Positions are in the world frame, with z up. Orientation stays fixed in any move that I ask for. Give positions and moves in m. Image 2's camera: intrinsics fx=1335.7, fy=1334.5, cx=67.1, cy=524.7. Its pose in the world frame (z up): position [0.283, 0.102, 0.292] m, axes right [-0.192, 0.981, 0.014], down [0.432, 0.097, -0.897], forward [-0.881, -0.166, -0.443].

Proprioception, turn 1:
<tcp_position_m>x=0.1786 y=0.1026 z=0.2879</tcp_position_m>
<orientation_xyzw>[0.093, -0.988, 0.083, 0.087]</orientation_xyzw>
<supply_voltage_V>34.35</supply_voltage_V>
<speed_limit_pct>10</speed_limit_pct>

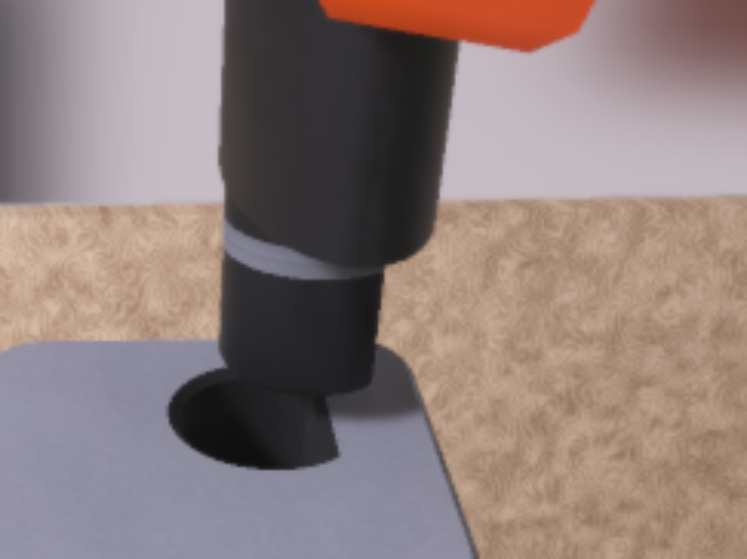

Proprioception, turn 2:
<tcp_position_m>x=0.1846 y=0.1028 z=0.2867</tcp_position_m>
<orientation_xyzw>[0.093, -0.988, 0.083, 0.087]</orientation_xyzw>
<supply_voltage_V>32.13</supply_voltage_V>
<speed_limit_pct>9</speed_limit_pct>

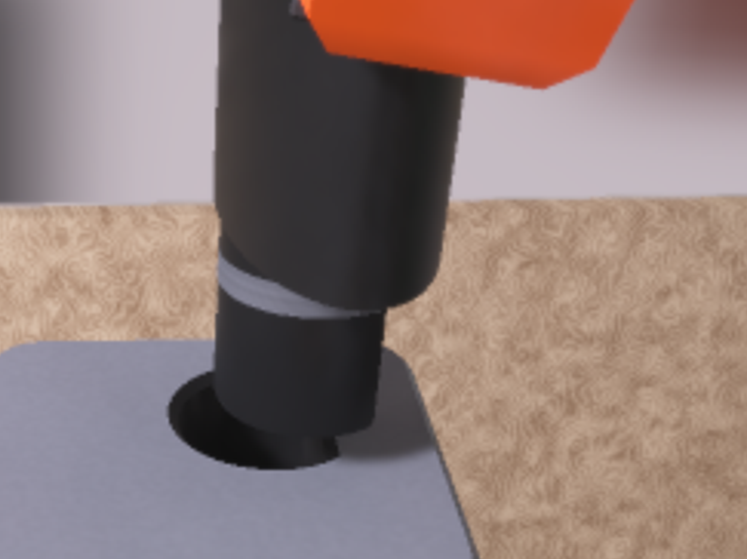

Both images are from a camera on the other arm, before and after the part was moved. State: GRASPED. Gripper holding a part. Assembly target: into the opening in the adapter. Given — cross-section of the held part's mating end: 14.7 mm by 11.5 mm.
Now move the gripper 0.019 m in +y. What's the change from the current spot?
x=0.0000 y=0.0190 z=0.0000
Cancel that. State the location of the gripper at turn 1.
x=0.1786 y=0.1026 z=0.2879
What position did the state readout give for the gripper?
x=0.1846 y=0.1028 z=0.2867
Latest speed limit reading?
9%
